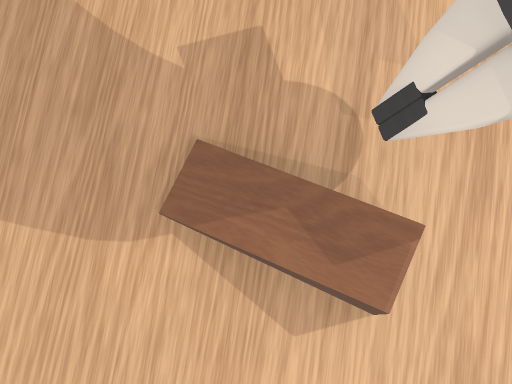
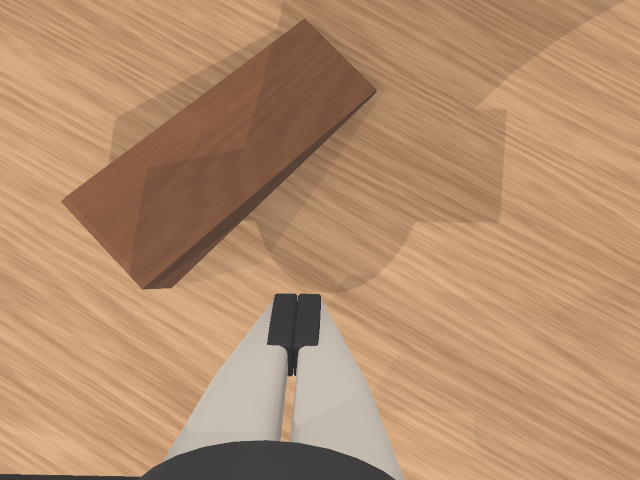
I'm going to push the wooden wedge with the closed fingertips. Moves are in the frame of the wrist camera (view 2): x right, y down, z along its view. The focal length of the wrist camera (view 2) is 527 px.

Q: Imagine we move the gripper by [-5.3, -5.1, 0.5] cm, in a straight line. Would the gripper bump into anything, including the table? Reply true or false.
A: true

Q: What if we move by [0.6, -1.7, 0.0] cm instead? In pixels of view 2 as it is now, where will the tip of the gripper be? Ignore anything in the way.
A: [319, 251]

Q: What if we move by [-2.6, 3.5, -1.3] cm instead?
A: [205, 437]
